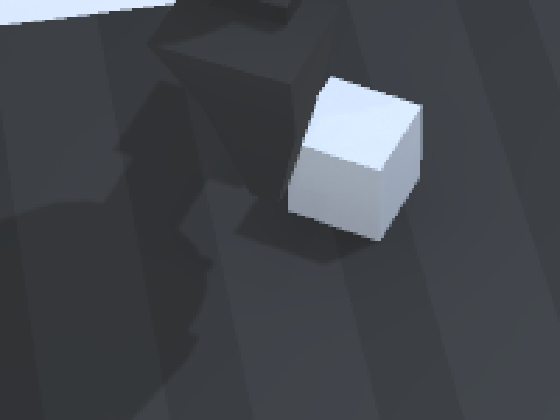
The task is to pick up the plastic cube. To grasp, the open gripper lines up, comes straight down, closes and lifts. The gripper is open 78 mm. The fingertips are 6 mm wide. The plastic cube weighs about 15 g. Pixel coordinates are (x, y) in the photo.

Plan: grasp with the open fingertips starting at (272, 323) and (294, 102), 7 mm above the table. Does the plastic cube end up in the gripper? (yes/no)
no
